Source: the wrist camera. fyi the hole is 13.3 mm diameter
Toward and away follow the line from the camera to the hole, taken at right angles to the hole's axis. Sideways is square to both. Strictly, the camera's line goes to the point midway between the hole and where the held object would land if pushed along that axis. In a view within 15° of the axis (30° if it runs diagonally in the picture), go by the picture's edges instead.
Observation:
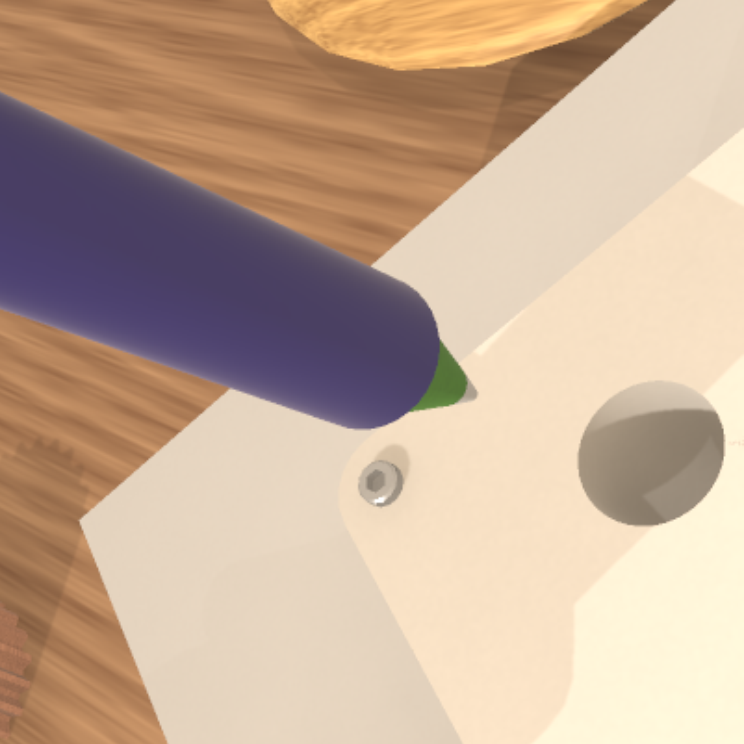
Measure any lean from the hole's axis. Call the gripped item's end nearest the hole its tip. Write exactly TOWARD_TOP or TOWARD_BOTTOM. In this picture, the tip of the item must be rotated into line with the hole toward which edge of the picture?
TOWARD_BOTTOM

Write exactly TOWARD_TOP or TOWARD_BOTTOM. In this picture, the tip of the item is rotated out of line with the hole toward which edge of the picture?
TOWARD_TOP

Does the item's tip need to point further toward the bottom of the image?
Yes

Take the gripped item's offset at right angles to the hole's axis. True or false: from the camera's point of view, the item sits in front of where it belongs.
False

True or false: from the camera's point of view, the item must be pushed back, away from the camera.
False

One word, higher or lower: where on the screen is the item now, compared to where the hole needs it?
lower

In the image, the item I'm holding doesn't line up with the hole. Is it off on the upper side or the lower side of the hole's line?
lower

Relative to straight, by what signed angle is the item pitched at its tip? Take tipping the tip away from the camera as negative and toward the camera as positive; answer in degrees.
-11.5°

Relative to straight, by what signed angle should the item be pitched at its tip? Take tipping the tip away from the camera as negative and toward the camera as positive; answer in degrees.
+11.5°
